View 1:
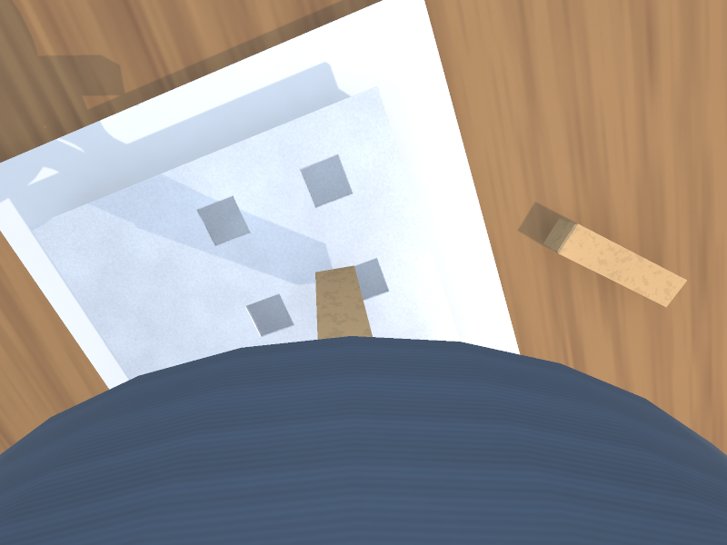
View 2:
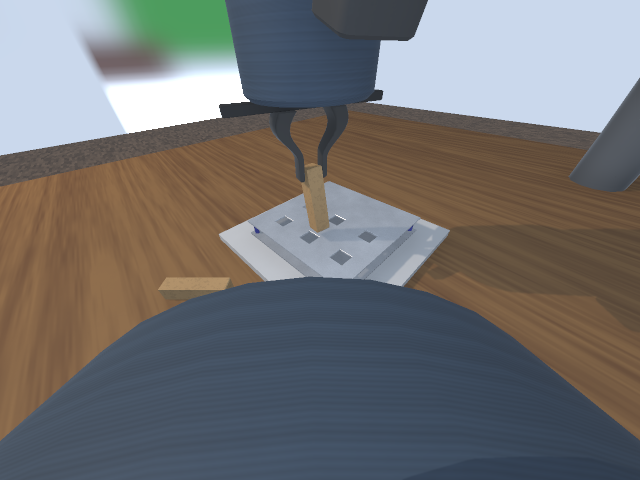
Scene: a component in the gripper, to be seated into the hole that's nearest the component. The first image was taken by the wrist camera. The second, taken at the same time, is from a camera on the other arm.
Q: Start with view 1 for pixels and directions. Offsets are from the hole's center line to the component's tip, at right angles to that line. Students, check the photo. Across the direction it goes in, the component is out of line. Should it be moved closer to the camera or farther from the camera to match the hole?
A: Farther
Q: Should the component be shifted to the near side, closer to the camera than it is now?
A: No
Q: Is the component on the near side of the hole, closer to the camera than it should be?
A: Yes
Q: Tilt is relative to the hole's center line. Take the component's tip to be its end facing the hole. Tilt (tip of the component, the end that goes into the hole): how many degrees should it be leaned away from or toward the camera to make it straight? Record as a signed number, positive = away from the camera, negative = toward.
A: 7°
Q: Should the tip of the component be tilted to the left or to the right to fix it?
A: The tip should be tilted to the right.
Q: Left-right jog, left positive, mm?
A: -10.2 mm
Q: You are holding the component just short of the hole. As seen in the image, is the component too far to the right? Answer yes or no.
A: No
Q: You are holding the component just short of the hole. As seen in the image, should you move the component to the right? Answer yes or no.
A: Yes
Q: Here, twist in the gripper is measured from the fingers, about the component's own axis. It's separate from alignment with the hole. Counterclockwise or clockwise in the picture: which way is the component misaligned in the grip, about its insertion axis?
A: counterclockwise
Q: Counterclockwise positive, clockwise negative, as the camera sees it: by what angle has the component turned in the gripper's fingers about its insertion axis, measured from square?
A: 7°
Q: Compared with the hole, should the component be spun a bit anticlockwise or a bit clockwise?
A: anticlockwise
